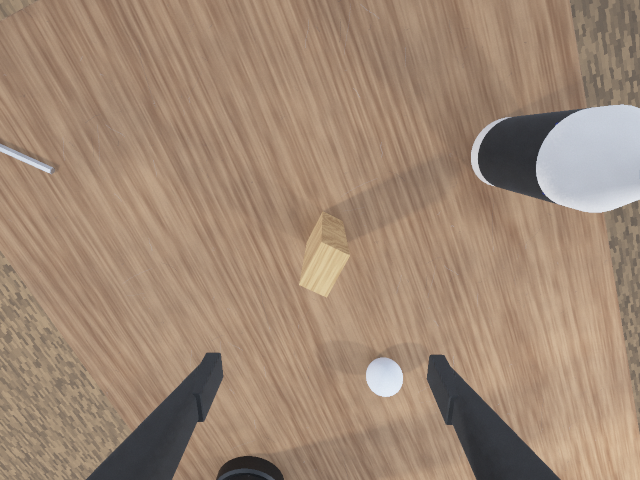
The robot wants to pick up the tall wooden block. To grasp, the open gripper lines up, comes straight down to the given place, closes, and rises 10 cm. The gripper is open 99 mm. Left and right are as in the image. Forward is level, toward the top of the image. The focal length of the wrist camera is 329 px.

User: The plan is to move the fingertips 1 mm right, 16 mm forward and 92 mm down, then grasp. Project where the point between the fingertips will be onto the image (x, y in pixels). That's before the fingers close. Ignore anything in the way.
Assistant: (326, 265)

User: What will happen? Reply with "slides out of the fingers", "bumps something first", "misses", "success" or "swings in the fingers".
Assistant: success

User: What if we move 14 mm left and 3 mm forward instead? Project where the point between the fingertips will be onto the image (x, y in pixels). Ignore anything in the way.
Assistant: (296, 361)

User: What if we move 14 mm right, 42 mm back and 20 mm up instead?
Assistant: (355, 472)
